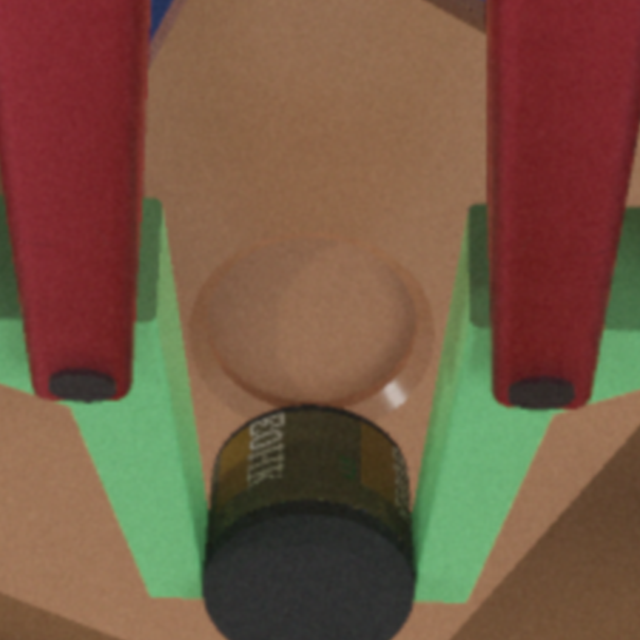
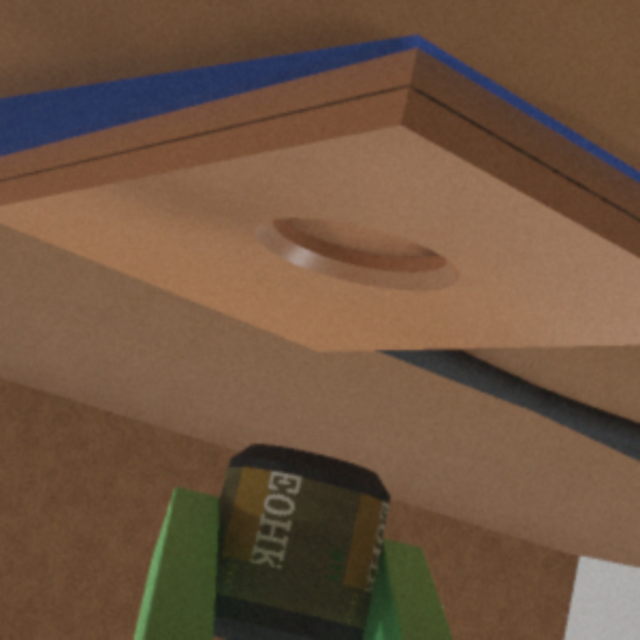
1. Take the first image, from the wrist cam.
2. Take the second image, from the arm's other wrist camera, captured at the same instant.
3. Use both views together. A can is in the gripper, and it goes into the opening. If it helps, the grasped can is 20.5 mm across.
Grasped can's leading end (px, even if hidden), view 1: (310, 470)
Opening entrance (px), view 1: (311, 338)
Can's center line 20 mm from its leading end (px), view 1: (308, 604)
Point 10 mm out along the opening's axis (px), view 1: (310, 389)
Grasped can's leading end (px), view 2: (314, 461)
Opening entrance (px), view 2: (357, 256)
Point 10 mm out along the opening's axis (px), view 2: (340, 330)
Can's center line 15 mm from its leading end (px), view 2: (283, 595)
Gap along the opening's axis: 26.5 mm
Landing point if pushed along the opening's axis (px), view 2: (360, 253)
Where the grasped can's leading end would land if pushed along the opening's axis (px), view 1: (313, 326)
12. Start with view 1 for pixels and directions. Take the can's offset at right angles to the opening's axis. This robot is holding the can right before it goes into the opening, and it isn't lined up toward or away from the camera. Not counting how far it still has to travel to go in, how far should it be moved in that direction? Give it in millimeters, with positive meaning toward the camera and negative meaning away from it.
-1.7 mm
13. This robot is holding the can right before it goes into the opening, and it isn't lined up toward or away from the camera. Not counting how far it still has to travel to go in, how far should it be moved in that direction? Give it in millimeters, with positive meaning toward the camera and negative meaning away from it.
-1.7 mm
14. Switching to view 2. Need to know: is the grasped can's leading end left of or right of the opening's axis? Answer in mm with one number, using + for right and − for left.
0.4
